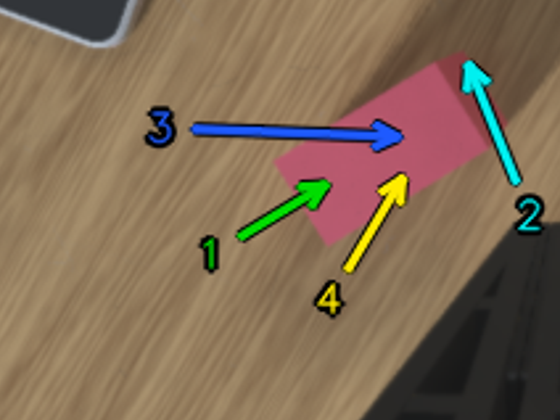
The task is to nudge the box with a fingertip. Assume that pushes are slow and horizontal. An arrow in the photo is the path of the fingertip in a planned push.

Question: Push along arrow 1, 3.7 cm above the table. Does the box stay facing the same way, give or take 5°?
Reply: Yes.
